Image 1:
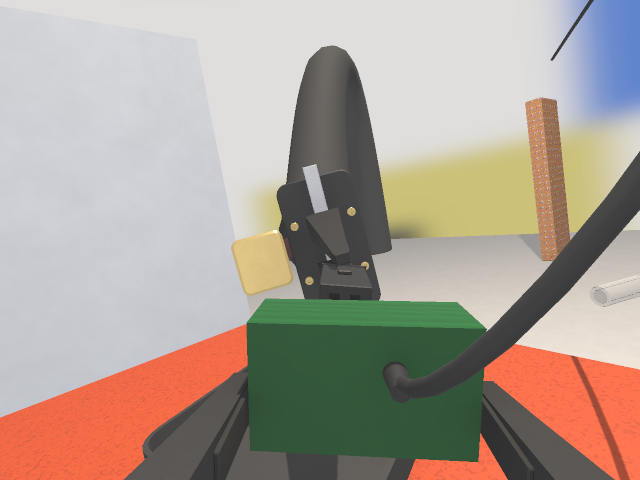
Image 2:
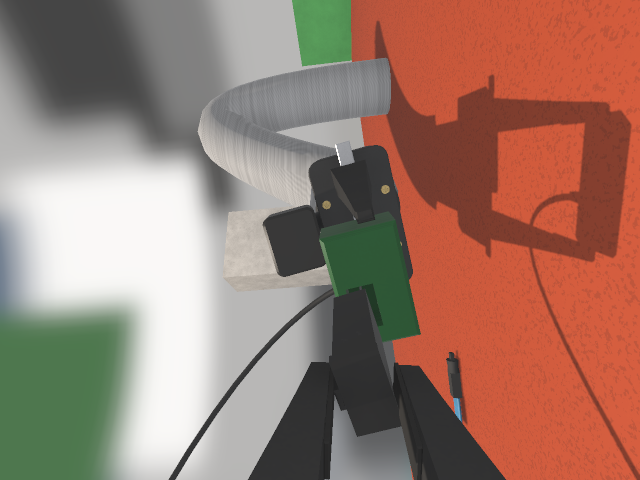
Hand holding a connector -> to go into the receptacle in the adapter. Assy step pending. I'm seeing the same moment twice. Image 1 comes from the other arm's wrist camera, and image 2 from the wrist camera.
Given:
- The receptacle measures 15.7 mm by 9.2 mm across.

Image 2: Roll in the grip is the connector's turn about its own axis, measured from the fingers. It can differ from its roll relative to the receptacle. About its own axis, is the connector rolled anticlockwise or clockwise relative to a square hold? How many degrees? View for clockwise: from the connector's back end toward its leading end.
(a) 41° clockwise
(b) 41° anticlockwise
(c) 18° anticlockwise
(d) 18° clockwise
c

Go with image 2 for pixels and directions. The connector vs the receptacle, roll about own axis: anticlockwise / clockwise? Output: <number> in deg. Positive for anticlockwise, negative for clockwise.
4

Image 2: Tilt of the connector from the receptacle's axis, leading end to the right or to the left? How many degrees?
0°

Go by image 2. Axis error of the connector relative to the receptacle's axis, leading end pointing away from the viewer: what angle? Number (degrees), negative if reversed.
1

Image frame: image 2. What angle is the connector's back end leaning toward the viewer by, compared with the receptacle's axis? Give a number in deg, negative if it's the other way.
1

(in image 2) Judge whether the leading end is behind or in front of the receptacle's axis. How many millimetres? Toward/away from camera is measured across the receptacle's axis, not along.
in front, 8 mm

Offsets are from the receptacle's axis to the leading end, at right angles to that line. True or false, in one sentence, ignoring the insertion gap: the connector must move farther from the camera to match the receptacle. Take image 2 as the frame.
True, it must move farther from the camera.

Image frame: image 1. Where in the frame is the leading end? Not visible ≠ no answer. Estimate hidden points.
(345, 299)

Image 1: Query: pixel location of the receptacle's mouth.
(384, 336)

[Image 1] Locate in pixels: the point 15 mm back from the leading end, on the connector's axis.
(343, 286)

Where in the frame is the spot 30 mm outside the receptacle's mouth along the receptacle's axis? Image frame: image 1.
(372, 297)

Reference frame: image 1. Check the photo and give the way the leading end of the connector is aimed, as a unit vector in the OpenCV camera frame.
[-0.05, 0.12, -0.99]

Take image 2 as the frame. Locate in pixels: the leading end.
(357, 317)

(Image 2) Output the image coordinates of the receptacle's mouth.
(364, 307)

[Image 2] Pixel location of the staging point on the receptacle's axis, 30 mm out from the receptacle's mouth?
(374, 363)

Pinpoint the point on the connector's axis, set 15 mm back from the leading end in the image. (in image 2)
(361, 349)

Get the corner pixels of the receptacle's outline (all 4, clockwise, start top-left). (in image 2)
(345, 289), (372, 283), (383, 325), (356, 331)

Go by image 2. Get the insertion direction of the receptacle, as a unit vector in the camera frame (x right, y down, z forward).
[0.05, -0.26, 0.96]

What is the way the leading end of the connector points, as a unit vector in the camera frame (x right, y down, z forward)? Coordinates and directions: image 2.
[0.05, -0.24, 0.97]

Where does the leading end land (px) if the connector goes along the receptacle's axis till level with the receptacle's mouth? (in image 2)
(353, 285)

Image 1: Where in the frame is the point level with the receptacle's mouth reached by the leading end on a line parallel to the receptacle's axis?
(345, 328)
